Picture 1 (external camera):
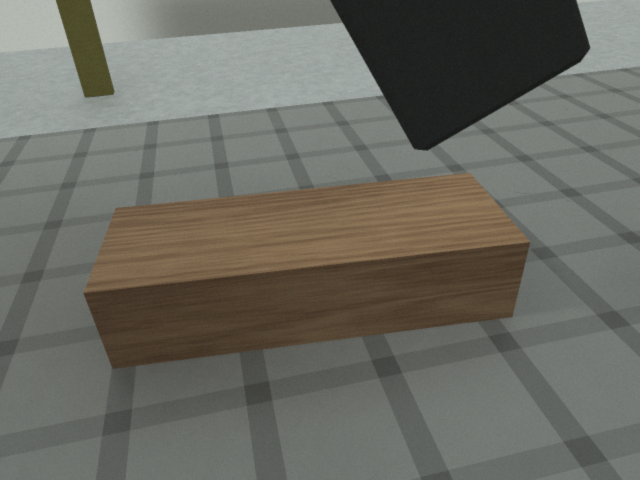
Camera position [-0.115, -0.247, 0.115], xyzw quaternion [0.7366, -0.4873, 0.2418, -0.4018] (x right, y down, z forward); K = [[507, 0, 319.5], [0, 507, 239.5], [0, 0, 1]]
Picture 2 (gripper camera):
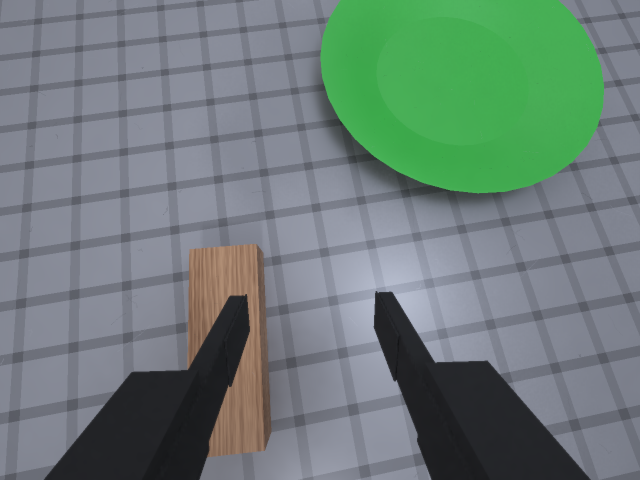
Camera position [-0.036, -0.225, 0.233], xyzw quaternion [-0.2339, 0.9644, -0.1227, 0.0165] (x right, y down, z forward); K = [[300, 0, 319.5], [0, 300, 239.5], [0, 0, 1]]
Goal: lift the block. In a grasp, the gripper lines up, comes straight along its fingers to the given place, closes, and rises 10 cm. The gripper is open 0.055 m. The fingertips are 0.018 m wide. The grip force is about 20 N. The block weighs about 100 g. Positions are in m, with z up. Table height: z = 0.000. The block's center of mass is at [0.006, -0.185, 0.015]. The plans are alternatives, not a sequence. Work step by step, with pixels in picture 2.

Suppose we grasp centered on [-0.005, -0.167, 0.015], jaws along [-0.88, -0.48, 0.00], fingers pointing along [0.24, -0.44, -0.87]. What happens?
Open fingertips: [189, 375] and [272, 372]
Their height above the table: 0.015 m
Way in: clear.
The fingers overlap it by 0.022 m from their tips.
Width at the pads: 0.047 m
Once gripped, the pads press on it head-on.
Weight: about 100 g
Center of mass: [230, 340]
The pads can hold that.
Answer: It's held firmly, and lifts cleanly.

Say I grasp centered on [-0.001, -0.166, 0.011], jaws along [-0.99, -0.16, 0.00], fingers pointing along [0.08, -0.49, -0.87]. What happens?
Open fingertips: [189, 358] and [264, 385]
Their height above the table: 0.011 m
Way in: a finger hits the block at [247, 428].
Answer: A finger hits the block on the way in.

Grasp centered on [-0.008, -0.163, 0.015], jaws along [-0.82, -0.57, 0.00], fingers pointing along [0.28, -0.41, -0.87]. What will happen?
Open fingertips: [189, 388] and [273, 376]
Their height above the table: 0.015 m
Way in: clear.
The fingers overlap it by 0.022 m from their tips.
Width at the pads: 0.046 m
Once gripped, the pads press on it head-on.
Weight: about 100 g
Center of mass: [230, 340]
The pads can hold that.
Answer: It's held firmly, and lifts cleanly.

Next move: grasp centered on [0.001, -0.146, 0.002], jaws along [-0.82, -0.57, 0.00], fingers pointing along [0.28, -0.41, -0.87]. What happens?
Open fingertips: [172, 401] and [252, 389]
Their height above the table: 0.002 m
Way in: a finger hits the block at [248, 446].
Answer: A finger hits the block on the way in.
